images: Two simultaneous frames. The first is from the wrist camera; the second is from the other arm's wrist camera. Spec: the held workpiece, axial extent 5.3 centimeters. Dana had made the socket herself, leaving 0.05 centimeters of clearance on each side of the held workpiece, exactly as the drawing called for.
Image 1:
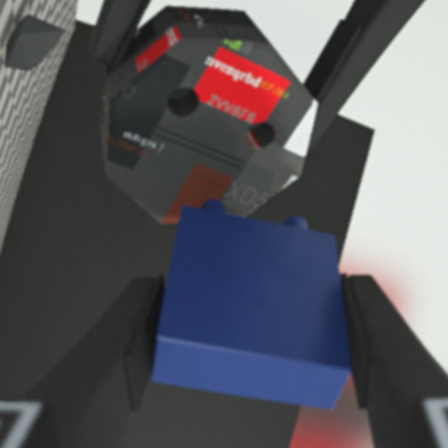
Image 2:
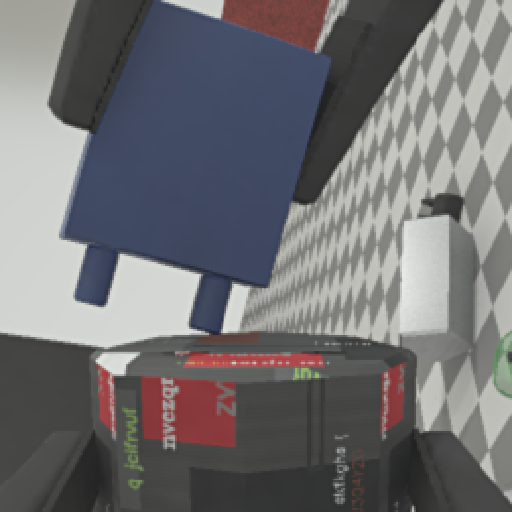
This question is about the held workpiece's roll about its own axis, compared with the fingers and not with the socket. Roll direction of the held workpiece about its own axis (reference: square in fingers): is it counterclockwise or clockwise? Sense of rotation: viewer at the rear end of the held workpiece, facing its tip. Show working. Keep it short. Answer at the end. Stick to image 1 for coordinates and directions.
Across its tip, its midline runs from (201, 206) to (306, 227)
Square in the fingers, that would run from (200, 217) to (308, 216)
So it's rolled about 15° clockwise
=> Clockwise
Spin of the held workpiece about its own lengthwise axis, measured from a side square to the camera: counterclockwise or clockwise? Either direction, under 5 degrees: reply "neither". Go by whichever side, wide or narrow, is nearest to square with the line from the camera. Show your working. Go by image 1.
Across its tip, its midline runs from (201, 206) to (306, 227)
Square to the camera, that would run from (200, 215) to (308, 218)
So it's rolled about 11° clockwise
=> Clockwise
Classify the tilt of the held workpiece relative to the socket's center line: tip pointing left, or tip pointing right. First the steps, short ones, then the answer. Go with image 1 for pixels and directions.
Tip at (254, 216)
50 mm back along its center line: (249, 365)
If it were straight, that would be at (320, 364)
The difference has a component of 63.7 px left
At about 5.25 px/mm, that's 63.7 / 5.25 = 12.1 mm
Its rear end leans asin(12.1 / 50) = 14° that way, so its tip points right
=> Right
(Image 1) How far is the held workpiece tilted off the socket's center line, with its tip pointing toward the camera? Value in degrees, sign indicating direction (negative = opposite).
-7
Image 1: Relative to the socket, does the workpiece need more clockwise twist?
Yes.
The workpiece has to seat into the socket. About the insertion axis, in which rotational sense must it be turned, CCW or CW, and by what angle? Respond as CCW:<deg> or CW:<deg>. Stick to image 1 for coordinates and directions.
CW:19
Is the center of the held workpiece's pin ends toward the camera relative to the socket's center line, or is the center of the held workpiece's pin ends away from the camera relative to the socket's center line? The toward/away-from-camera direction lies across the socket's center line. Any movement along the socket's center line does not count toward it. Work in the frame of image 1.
Away
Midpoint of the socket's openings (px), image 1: (223, 119)
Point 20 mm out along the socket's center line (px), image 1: (244, 162)
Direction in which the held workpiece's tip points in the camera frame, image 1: [-0.04, -0.66, 0.75]
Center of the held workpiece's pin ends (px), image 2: (147, 318)
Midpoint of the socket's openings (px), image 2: (254, 352)
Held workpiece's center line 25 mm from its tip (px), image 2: (184, 179)
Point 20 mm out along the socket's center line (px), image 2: (254, 219)
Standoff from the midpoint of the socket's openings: 3.6 mm
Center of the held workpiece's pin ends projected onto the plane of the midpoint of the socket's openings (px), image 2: (147, 339)
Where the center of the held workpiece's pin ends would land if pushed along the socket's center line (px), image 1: (250, 208)
